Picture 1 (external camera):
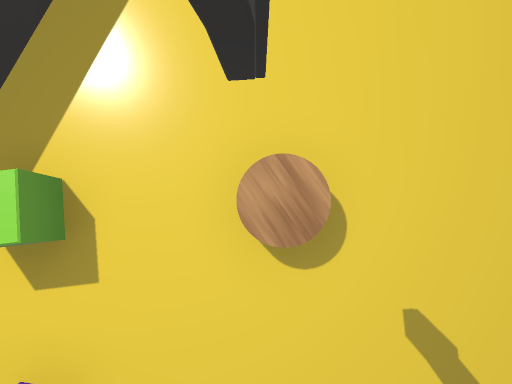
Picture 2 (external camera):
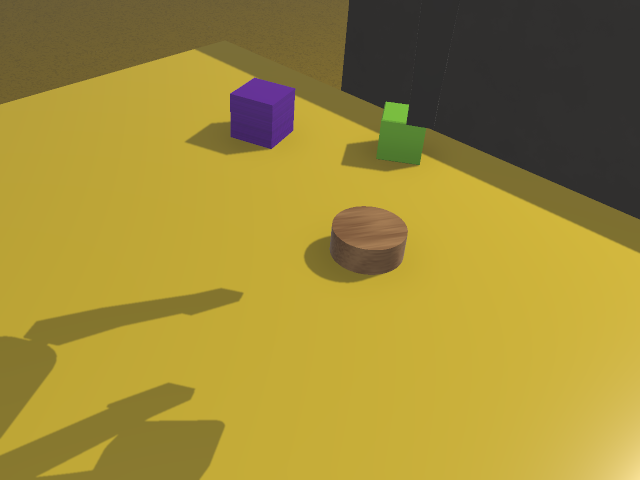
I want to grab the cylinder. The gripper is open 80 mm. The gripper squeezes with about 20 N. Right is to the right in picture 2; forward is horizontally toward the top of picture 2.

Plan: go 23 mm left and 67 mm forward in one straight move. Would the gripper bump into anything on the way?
No.
